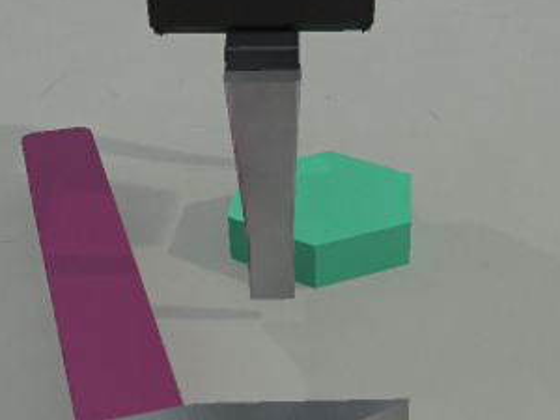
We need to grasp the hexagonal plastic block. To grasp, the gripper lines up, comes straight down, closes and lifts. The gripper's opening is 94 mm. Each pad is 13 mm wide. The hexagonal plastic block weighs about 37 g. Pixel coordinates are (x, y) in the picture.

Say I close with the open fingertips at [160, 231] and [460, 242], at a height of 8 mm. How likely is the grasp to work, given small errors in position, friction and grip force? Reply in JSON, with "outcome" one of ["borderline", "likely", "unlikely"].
{"outcome": "likely"}
